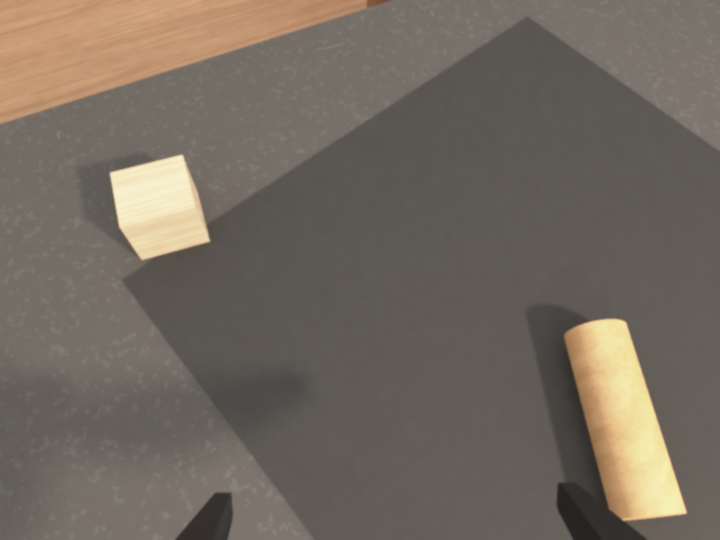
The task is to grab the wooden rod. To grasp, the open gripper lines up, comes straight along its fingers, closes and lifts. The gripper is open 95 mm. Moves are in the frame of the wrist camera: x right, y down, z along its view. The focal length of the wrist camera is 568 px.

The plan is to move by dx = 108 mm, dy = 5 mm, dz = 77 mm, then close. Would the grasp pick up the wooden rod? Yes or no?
No
